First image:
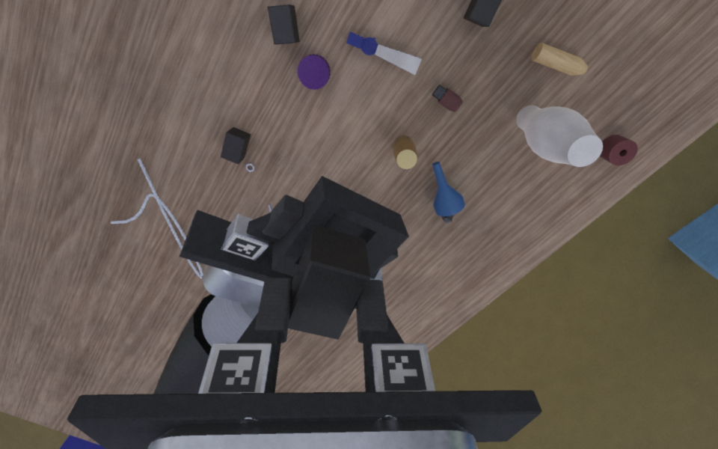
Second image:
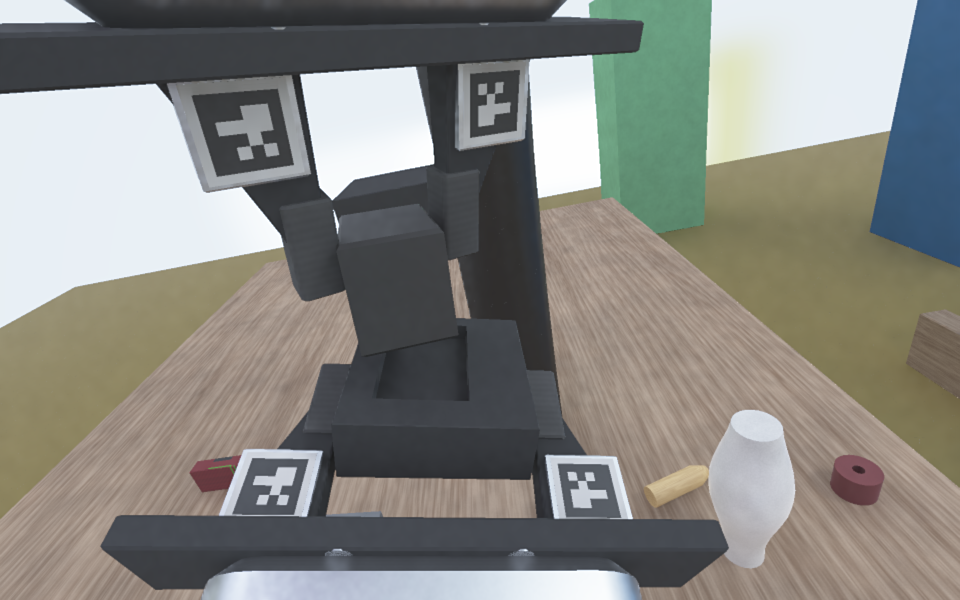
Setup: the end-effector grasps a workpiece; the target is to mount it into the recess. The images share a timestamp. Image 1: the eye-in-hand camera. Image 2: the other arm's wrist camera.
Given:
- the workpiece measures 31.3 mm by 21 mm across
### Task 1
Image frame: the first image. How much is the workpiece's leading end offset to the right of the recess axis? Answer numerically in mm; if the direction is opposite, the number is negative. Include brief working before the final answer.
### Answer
Leading end at (326, 261), recess at (335, 248)
Gap along the axis ≈ 10.8 mm
Pushed straight in, it lands at (324, 243)
Its miss has a component of 9.9 px to the left
Scale that way ≈ 2.32 px/mm
Offset = 9.9 / 2.32 = 4.3 mm
=> -4.3

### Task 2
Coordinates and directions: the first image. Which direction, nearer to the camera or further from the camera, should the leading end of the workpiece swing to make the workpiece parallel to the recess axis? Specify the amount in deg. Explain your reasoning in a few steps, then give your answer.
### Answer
If it were straight, the workpiece would be seen about 47° from end-on
It's seen about 36° from end-on
Its rear end leans 47 - 36 = 11° nearer to the camera, so its leading end points further from the camera
=> Nearer, 11 degrees

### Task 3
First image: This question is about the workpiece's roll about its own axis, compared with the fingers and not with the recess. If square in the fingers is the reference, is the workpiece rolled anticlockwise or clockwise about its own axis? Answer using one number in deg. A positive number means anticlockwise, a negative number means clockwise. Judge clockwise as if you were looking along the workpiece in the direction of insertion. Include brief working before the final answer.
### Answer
Across its leading end, its midline runs from (303, 255) to (348, 268)
Square in the fingers, that would run from (302, 261) to (350, 262)
So it's rolled about 17° clockwise
=> -17

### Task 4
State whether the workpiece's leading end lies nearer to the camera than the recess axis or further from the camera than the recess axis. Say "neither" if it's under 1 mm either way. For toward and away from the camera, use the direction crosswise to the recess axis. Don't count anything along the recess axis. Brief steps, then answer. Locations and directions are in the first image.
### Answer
The first image: leading end at (326, 261), recess at (335, 248)
The second image: leading end at (403, 320), recess at (425, 357)
Let g be the gap along the axis, d the offset away from the first image's camera, and s the offset to the right in the first image
s ≈ -4.3 mm
In the first image it looks 5.1 mm out along the axis: 0.7 g + 0.71 d + 0.01 s = 5.1
In the second image it looks 9.0 mm out along the axis: 0.81 g - 0.48 d + 0.34 s = 9.0
Solving: g = 10.9 mm, d = -3.5 mm
=> Nearer

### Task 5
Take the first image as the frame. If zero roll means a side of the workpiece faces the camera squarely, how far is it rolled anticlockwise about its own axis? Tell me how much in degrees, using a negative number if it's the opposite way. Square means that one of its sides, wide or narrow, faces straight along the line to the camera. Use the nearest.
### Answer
-18

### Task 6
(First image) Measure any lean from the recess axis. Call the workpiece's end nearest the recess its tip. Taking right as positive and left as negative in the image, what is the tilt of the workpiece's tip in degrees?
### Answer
5°

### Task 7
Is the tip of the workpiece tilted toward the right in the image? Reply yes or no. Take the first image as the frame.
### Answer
yes

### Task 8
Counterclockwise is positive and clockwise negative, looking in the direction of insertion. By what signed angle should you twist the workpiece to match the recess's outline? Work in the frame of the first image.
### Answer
-13°
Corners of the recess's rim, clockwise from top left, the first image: (333, 213), (376, 232), (336, 277), (294, 263)
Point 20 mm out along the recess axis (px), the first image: (340, 283)
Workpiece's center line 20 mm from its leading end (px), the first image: (325, 295)
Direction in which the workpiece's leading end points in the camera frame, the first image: [-0.06, -0.50, 0.86]
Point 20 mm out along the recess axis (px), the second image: (427, 288)
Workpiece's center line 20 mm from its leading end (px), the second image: (388, 241)
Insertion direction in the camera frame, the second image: [-0.08, 0.88, 0.48]
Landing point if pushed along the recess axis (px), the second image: (403, 356)
